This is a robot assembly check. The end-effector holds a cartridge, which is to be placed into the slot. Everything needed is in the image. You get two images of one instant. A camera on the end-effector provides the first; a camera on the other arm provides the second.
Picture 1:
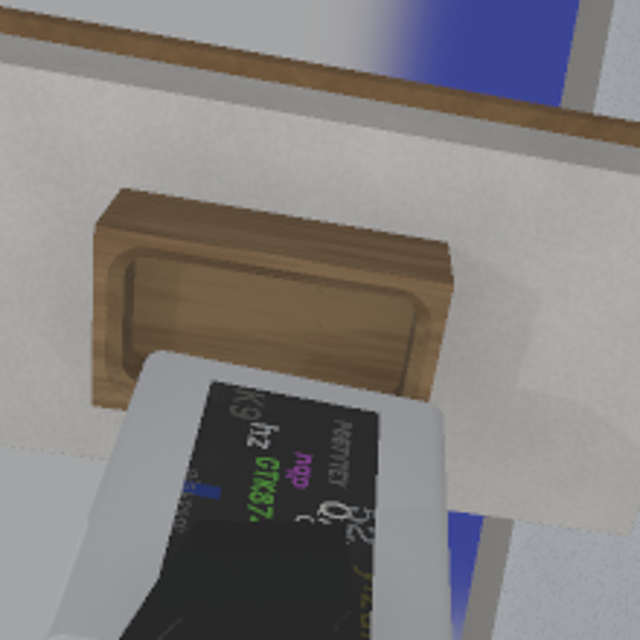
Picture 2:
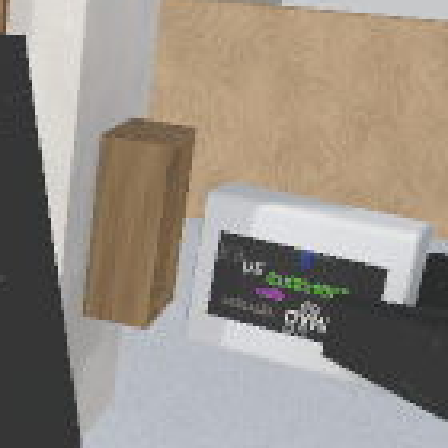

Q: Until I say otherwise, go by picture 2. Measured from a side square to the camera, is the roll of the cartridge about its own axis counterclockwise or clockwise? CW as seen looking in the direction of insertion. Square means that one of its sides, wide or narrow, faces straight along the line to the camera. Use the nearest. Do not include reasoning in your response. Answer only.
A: counterclockwise
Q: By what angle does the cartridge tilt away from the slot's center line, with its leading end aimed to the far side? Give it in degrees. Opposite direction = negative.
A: 6
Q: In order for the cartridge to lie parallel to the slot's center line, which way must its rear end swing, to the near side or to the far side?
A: far side
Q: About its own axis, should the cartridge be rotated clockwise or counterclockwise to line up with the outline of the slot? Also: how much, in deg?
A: 3° counterclockwise
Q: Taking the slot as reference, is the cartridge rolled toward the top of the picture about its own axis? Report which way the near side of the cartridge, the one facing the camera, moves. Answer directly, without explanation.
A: yes
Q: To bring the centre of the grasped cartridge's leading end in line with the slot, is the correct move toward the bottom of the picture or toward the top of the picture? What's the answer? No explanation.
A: up
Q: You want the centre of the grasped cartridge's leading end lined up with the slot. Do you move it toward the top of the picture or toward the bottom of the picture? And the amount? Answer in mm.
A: 6 mm up
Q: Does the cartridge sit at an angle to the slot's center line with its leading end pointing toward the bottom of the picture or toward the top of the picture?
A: up
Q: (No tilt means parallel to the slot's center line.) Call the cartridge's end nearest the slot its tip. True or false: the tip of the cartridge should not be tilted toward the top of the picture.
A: True
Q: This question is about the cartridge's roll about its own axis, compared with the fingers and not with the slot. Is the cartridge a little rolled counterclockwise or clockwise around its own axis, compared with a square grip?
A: clockwise
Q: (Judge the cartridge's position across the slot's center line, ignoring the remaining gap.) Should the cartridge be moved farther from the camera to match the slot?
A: Yes
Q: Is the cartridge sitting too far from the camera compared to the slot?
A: No
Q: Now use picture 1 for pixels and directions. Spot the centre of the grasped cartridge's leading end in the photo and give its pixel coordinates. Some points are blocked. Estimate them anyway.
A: (289, 430)
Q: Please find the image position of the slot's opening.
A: (266, 347)
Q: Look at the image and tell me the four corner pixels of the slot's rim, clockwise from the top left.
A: (122, 258), (421, 306), (397, 429), (117, 386)
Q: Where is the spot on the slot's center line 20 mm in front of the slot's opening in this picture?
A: (249, 418)
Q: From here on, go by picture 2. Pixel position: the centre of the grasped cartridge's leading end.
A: (205, 260)
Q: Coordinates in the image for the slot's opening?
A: (171, 227)
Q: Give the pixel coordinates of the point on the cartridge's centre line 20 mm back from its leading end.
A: (286, 279)
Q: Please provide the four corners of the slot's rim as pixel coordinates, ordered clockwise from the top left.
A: (171, 158), (191, 144), (171, 289), (152, 311)
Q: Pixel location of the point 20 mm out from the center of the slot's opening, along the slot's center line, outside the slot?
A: (252, 243)
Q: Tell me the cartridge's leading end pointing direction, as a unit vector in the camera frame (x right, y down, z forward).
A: [-0.88, -0.24, 0.40]
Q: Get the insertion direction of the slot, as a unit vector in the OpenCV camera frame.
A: [-0.93, -0.21, 0.30]
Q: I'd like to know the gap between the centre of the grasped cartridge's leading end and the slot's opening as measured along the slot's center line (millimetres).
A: 11
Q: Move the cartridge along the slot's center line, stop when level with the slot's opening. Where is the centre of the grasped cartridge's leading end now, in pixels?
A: (162, 251)
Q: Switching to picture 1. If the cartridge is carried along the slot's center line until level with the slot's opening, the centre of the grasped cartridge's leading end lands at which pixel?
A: (295, 392)
